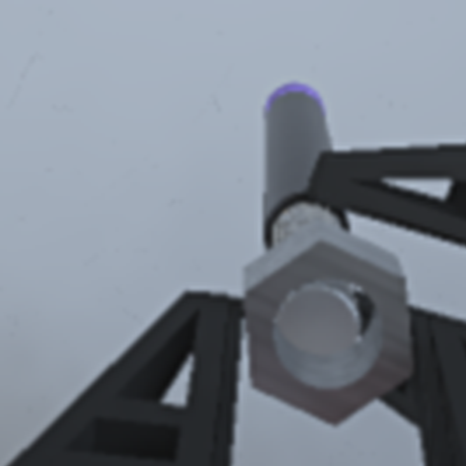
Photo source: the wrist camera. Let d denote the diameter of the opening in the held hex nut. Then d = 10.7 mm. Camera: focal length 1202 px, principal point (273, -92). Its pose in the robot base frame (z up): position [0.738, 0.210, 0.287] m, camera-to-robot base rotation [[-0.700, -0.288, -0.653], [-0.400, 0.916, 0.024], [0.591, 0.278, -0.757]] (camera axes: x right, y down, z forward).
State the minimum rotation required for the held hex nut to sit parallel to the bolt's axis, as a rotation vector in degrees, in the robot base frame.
[-1, 0, 1]

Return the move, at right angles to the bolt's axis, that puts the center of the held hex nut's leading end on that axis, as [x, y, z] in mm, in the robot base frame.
[-1.5, 5.4, 1.2]

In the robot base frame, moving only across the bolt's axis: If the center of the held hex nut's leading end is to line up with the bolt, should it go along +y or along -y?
+y

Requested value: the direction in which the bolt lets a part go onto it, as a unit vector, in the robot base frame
[-0.64, 0.00, -0.77]

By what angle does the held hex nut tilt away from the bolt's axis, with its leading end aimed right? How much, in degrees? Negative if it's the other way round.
-1

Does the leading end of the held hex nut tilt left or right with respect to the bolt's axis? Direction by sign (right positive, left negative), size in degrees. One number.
-1

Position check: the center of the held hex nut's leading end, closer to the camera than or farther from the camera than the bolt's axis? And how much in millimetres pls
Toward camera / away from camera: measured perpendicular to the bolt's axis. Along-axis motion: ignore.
closer, 6 mm

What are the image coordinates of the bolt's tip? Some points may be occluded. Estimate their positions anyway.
(316, 329)

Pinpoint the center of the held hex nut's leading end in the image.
(323, 304)

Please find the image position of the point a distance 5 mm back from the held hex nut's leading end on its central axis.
(326, 320)

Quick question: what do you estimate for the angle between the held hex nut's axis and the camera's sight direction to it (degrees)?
19°

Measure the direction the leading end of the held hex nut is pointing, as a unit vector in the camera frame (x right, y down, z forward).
[-0.01, -0.01, 1.00]

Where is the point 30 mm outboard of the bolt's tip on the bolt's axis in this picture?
(330, 460)

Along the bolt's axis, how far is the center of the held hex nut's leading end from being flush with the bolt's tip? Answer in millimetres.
8 mm

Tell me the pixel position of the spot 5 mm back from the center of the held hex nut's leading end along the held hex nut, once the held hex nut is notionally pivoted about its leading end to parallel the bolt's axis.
(325, 321)

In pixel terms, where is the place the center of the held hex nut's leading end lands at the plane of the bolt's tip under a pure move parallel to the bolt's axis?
(320, 278)
